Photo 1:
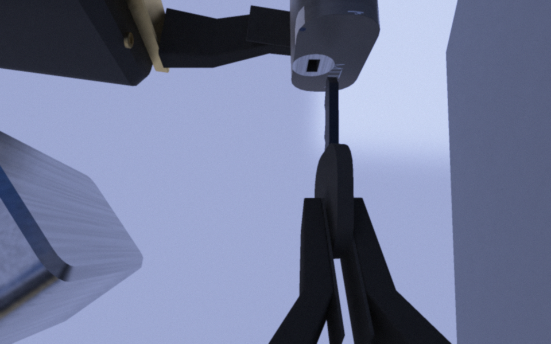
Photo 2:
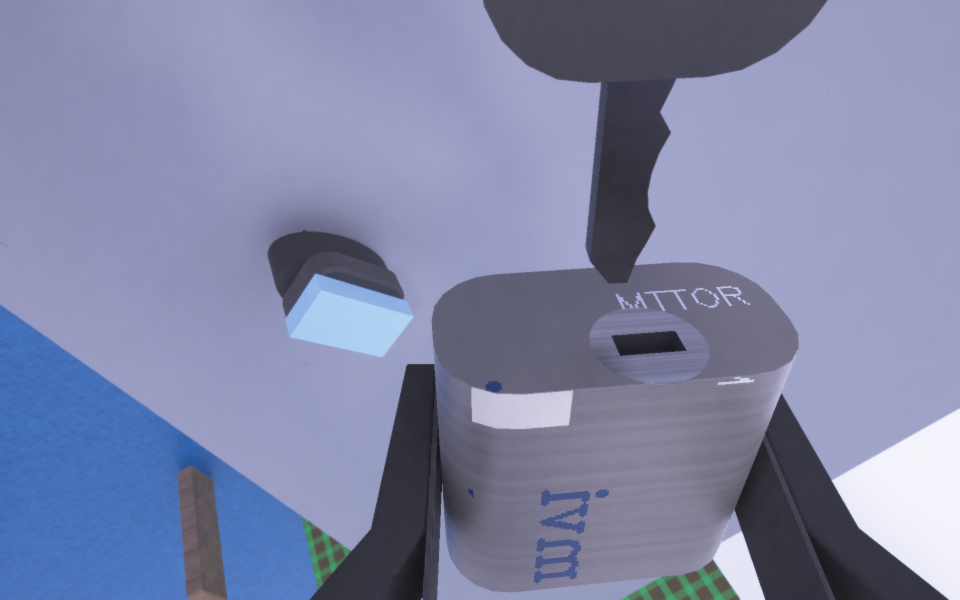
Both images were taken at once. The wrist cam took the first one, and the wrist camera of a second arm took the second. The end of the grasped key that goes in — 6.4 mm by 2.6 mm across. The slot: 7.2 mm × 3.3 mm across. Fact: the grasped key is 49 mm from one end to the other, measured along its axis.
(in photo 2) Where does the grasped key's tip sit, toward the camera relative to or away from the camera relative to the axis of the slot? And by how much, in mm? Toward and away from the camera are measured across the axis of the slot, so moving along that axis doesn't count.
3 mm away

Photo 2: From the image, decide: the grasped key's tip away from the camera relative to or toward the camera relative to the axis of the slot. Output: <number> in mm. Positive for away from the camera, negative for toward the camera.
3

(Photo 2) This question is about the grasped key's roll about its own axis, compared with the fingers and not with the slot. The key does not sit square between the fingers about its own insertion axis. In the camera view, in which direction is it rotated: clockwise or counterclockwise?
Clockwise

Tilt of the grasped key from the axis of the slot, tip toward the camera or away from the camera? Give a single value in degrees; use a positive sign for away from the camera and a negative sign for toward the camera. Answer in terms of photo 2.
3

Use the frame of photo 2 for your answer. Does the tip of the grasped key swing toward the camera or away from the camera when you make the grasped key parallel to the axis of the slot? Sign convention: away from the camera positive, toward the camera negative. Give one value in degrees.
-3

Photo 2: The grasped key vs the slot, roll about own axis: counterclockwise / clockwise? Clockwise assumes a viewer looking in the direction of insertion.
clockwise

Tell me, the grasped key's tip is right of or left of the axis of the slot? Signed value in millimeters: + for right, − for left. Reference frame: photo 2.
-5

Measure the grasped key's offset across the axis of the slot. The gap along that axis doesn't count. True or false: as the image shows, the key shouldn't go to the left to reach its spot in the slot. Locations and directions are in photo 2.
True
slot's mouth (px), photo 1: [313, 65]
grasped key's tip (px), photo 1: [331, 78]
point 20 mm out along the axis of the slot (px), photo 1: [315, 130]
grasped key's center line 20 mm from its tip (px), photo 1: [331, 146]
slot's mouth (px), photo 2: [648, 343]
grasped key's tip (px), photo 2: [615, 275]
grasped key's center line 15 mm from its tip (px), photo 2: [633, 144]
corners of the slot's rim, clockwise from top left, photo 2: [610, 335], [675, 331], [686, 351], [619, 356]
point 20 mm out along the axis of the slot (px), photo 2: [684, 168]
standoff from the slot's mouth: 6 mm
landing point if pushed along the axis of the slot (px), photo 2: [608, 318]
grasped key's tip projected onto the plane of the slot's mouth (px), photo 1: [330, 60]

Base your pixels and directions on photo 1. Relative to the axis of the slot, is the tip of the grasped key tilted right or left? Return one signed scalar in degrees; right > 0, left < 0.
2
